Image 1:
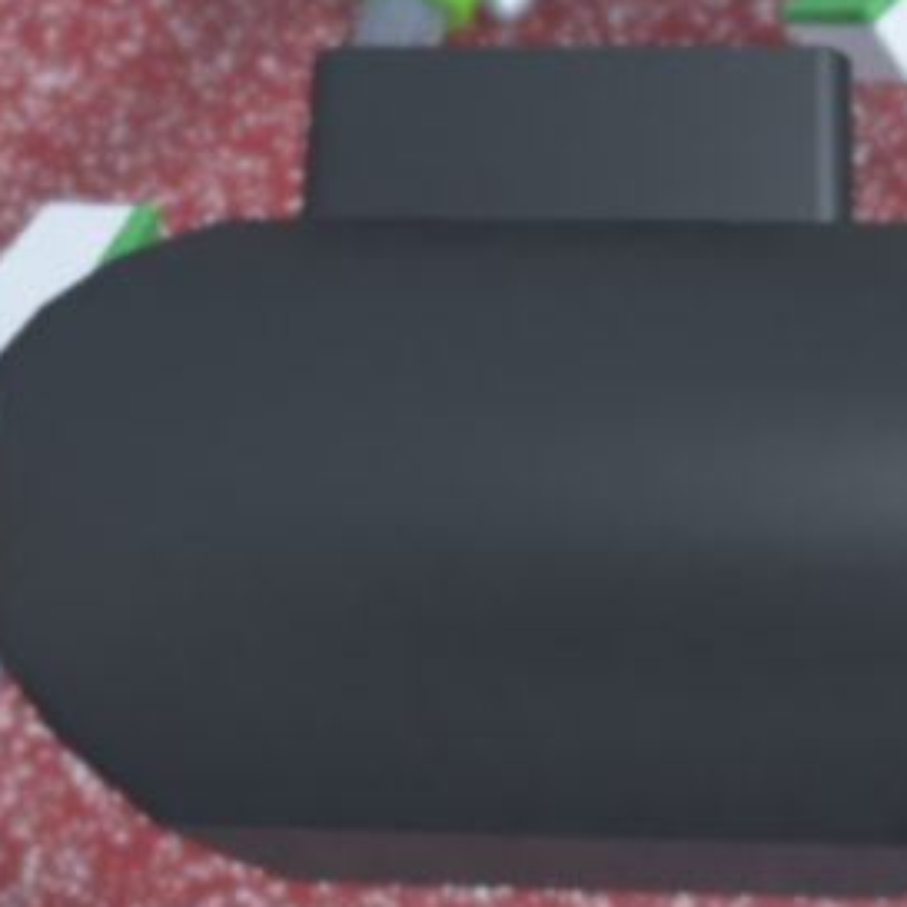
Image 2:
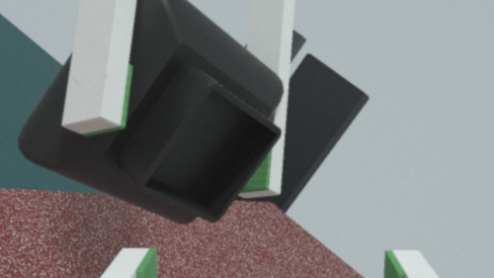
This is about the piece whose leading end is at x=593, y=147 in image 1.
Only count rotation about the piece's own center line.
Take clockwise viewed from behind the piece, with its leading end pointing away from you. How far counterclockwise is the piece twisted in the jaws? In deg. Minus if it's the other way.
4

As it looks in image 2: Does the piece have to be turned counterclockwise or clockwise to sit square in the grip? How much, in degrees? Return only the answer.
4° counterclockwise

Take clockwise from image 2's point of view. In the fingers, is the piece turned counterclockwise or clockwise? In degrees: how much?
4° clockwise
